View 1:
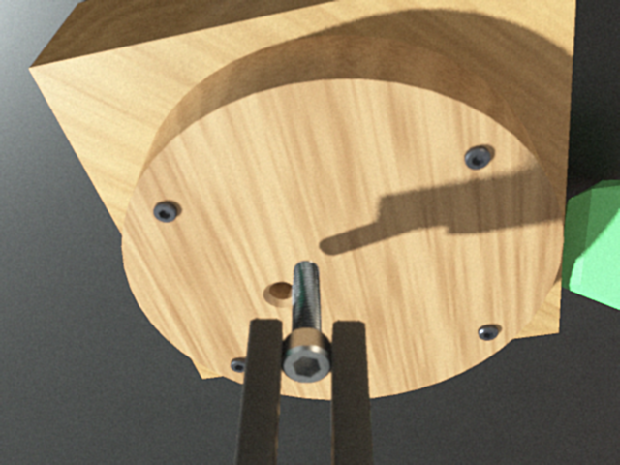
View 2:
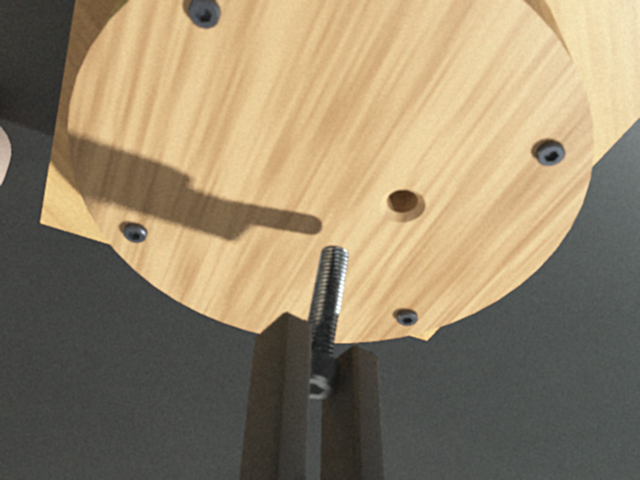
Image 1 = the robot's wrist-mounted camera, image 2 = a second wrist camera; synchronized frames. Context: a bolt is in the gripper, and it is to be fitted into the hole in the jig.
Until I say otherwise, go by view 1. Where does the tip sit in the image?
x=306, y=270
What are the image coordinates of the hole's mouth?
x=282, y=294
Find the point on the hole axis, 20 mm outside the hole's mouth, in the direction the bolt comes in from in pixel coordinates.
x=277, y=362
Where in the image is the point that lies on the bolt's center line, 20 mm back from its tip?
x=306, y=330
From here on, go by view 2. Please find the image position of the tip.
x=335, y=253
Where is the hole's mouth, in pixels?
x=402, y=206
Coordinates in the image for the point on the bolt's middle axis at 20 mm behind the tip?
x=319, y=338
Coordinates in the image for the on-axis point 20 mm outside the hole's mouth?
x=407, y=281
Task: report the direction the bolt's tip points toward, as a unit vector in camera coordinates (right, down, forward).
[0.16, -0.79, 0.60]
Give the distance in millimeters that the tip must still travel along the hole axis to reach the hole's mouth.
6.0 mm
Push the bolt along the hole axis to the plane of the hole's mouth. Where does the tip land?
x=335, y=232
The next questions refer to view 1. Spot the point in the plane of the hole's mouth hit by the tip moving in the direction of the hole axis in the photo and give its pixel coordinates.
x=306, y=251
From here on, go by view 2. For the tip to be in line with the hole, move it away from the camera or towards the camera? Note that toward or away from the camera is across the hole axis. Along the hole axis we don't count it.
Towards
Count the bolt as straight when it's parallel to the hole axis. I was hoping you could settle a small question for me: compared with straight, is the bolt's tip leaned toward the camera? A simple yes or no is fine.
Yes
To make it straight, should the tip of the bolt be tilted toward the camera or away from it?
The tip should be tilted 7° away from the camera.
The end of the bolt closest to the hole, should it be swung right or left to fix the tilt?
It should be swung left.
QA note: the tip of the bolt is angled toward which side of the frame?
Right
